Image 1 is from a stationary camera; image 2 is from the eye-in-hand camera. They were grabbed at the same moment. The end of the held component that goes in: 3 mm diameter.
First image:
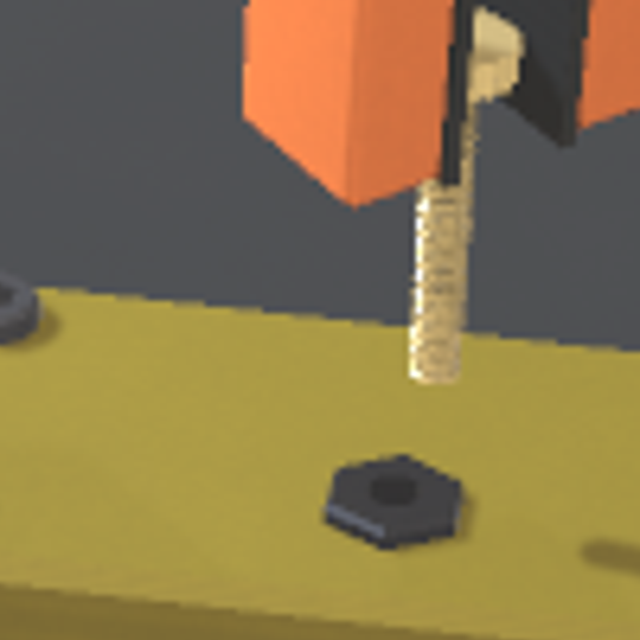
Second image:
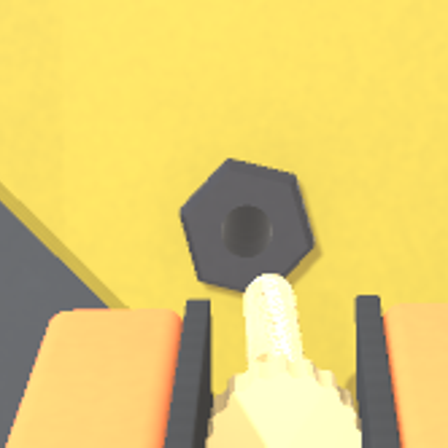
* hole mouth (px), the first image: (394, 491)
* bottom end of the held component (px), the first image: (434, 373)
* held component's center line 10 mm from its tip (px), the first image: (444, 221)
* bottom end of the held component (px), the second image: (269, 299)
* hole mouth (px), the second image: (246, 231)
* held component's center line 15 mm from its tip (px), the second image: (279, 398)
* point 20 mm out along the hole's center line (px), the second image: (237, 344)
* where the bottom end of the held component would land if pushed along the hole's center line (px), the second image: (271, 255)
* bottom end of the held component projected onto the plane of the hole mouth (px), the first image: (430, 494)

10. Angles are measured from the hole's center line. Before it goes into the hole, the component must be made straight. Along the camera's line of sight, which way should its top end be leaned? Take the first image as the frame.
Toward the camera

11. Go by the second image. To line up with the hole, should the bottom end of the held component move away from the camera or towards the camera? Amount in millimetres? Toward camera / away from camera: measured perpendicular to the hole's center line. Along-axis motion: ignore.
towards, 1.4 mm

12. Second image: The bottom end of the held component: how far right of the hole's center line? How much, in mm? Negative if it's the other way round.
1.6

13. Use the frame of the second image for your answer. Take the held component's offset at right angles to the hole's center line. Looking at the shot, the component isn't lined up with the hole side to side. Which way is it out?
Right
